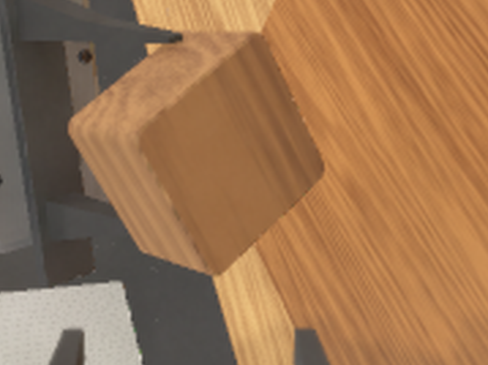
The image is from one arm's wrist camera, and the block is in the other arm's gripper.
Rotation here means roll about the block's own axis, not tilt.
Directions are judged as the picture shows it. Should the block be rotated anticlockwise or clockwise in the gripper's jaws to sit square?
clockwise
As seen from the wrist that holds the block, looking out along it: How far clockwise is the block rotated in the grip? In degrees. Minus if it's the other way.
25
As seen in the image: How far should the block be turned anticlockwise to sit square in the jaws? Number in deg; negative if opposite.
-25
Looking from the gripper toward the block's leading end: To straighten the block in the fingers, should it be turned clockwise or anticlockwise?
anticlockwise
